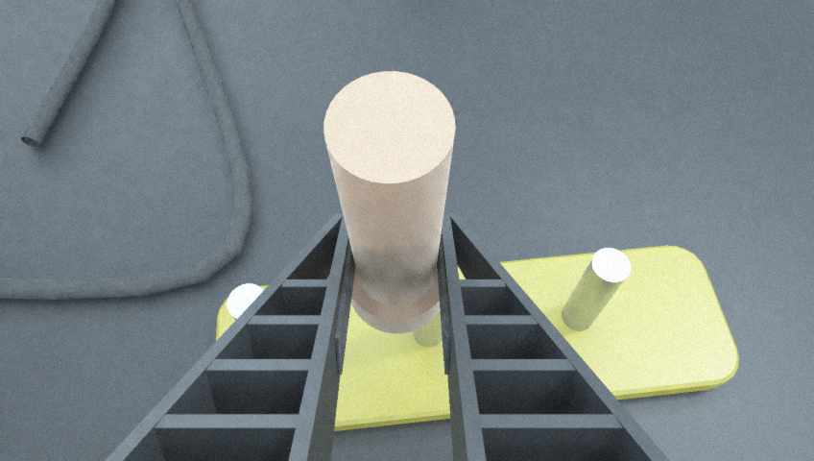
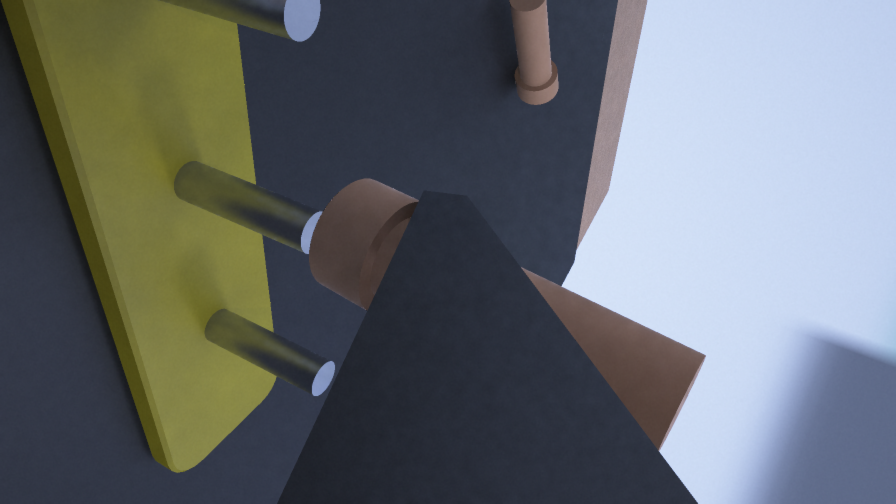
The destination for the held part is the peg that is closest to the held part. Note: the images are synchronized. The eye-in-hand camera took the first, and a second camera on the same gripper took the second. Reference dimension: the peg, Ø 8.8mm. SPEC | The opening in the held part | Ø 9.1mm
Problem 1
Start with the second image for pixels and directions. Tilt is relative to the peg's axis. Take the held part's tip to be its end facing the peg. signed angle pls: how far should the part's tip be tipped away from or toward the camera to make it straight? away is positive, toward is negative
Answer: -5°

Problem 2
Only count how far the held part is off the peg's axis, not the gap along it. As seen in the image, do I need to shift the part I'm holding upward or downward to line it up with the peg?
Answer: downward

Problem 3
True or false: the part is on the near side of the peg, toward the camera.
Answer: True

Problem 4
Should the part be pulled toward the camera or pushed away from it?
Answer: pushed

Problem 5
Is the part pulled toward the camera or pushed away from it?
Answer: pulled

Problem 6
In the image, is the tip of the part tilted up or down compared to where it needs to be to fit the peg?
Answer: up
